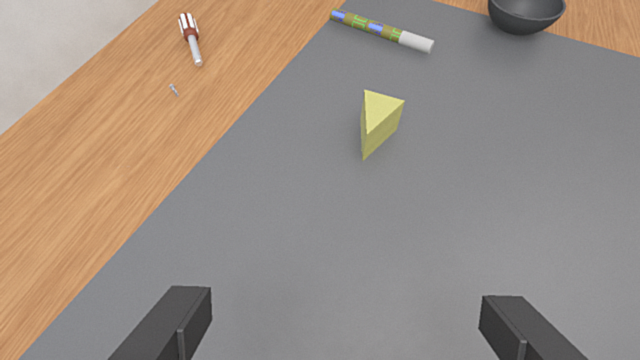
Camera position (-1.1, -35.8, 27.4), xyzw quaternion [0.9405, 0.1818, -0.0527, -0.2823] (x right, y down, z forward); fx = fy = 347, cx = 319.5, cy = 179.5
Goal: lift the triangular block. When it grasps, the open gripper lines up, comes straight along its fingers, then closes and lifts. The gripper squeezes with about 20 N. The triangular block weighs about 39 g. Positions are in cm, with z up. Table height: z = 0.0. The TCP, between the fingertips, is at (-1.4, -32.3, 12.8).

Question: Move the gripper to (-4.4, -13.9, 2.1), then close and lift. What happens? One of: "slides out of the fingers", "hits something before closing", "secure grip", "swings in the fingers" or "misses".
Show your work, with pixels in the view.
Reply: Open fingertips: (316, 136) and (430, 138)
Their height above the table: 2.1 cm
Way in: clear.
The fingers overlap it by 2.4 cm from their tips.
Width at the pads: 1.5 cm
Once gripped, the pads press on it about 20° from head-on.
Weight: about 39 g
Center of mass: (375, 122)
The pads can hold that.
Answer: secure grip

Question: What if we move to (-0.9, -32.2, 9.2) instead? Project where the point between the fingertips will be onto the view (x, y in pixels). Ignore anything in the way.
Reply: (350, 329)

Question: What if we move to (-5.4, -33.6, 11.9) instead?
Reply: (245, 307)

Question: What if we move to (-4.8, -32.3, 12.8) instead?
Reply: (270, 277)
